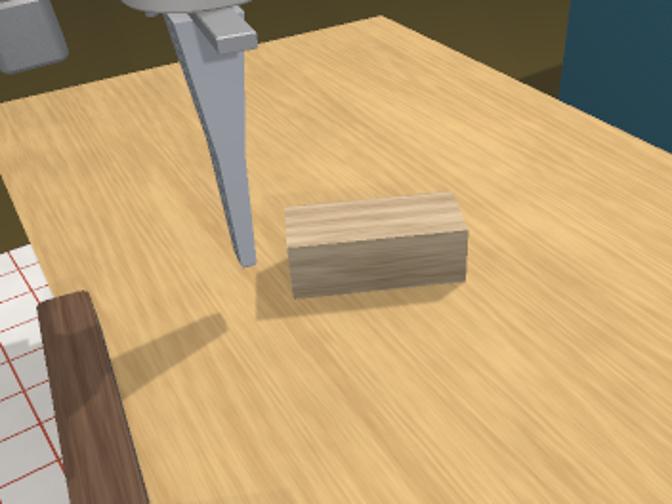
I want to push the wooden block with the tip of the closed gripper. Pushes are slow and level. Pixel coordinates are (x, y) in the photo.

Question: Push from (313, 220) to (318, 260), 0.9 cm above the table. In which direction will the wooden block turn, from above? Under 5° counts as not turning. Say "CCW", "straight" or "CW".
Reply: CCW

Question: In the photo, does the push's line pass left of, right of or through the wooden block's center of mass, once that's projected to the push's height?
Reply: Left of it

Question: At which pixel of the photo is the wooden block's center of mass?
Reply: (374, 243)

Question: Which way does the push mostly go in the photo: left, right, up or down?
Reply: down
